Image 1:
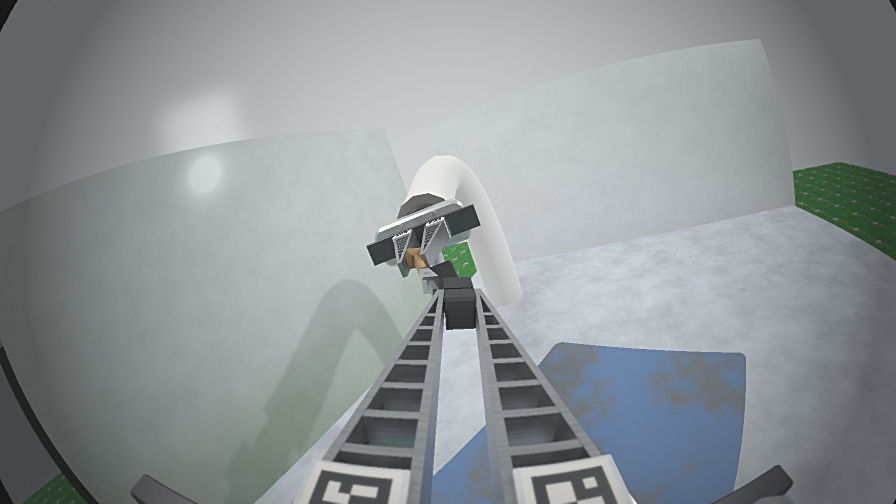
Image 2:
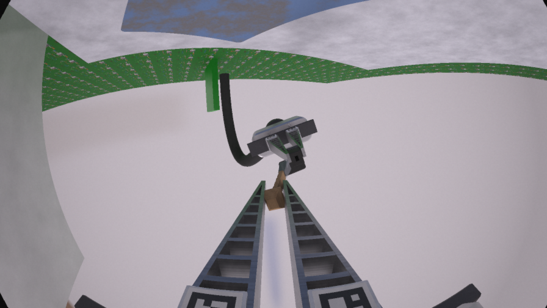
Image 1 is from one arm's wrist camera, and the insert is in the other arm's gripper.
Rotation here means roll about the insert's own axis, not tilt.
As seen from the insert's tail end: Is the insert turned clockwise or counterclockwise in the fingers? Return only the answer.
Counterclockwise

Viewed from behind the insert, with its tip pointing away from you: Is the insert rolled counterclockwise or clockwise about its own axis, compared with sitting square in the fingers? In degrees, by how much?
Counterclockwise, 19 degrees

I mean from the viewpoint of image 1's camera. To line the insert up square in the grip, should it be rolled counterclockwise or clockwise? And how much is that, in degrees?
Counterclockwise, 19 degrees

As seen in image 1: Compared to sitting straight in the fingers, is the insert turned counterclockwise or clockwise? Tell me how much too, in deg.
Clockwise, 19 degrees
